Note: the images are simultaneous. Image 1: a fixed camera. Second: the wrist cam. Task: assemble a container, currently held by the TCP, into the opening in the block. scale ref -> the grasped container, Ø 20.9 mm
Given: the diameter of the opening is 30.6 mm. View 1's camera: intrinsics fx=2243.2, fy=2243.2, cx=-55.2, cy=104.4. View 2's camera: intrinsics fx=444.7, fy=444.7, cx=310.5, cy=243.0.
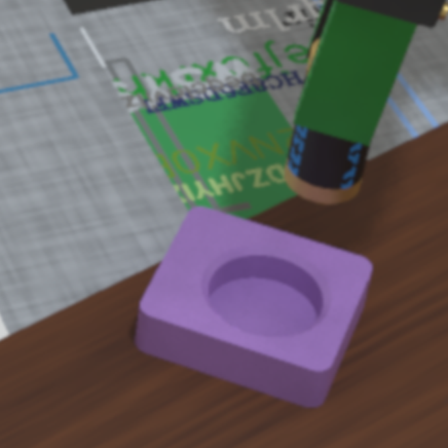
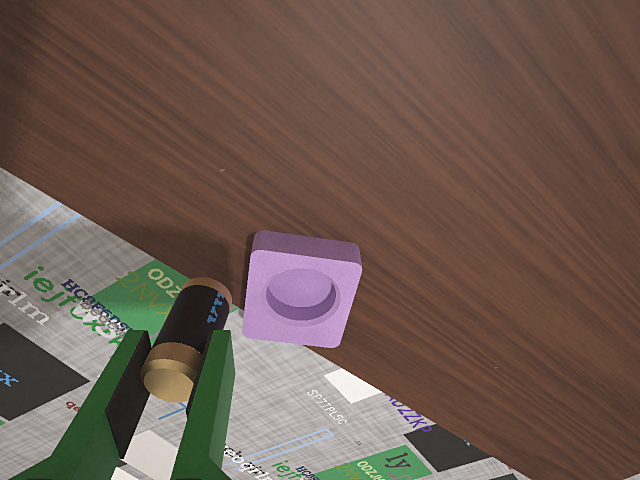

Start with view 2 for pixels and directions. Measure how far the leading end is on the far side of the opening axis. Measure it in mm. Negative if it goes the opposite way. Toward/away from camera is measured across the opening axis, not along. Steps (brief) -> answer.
View 2: leading end at (207, 294), opening at (300, 298)
View 1: leading end at (320, 184), opening at (266, 290)
Let g be the gap along the axis, d the offset away from view 2's camera, and s the offset to the right in view 2
s ≈ -38.6 mm
In view 2 it looks -0.8 mm out along the axis: 0.68 g + 0.72 d + 0.11 s = -0.8
In view 1 it looks 9.3 mm across the axis (right is positive): -0.98 d - 0.19 s = 9.3
Solving: g = 7.2 mm, d = -2.0 mm
=> -2.0
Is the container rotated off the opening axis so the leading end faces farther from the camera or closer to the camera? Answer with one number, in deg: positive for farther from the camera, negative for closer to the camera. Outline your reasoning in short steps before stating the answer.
Leading end at (207, 294)
30 mm back along its center line: (184, 350)
If it were straight, that would be at (191, 351)
The difference has a component of 0.9 px closer to the camera
At about 1.87 px/mm, that's 0.9 / 1.87 = 0.5 mm
Its rear end leans asin(0.5 / 30) = 1° that way, so its leading end points farther from the camera
=> 1
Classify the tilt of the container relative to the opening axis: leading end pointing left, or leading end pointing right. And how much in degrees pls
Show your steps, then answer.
Leading end at (207, 294)
30 mm back along its center line: (184, 350)
If it were straight, that would be at (191, 351)
The difference has a component of 7.2 px left
At about 2.89 px/mm, that's 7.2 / 2.89 = 2.5 mm
Its rear end leans asin(2.5 / 30) = 5° that way, so its leading end points right
=> 5° right
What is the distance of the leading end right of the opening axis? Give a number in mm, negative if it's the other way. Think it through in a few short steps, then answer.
Leading end at (207, 294), opening at (300, 298)
Gap along the axis ≈ 6.9 mm
Pushed straight in, it lands at (211, 283)
Its miss has a component of 91.1 px left
Scale that way ≈ 2.36 px/mm
Offset = 91.1 / 2.36 = 38.6 mm
=> -38.6
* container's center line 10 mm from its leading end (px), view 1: (327, 156)
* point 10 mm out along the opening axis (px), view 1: (271, 263)
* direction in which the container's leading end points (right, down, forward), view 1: [-0.08, 0.80, 0.59]
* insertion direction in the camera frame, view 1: [-0.04, 0.76, 0.65]
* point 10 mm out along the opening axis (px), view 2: (300, 315)
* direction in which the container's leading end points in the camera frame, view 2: [0.08, -0.56, 0.83]
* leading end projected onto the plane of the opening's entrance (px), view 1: (316, 203)
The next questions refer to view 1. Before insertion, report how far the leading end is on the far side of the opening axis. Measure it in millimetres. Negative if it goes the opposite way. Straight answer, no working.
37.6
